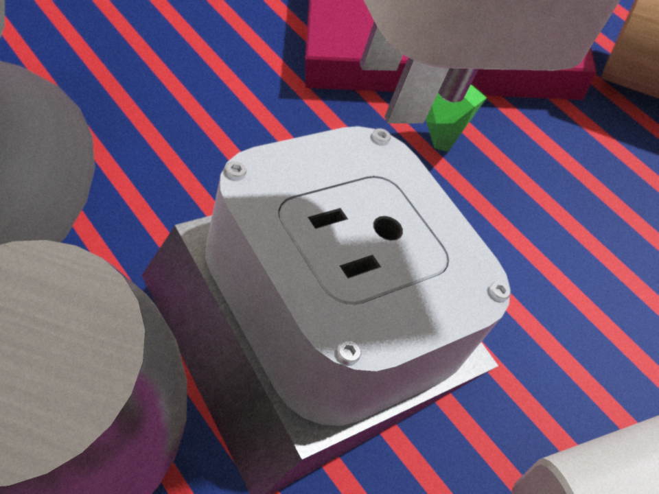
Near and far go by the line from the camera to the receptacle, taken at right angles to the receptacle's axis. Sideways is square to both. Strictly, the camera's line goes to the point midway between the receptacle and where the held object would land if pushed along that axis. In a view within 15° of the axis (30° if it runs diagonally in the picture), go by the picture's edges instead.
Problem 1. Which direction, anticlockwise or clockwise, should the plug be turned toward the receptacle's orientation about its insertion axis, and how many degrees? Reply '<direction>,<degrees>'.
anticlockwise,14
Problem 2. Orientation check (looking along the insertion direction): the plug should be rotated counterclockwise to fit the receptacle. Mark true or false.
True
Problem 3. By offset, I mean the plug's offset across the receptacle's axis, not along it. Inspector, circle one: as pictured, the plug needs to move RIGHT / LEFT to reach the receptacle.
Right
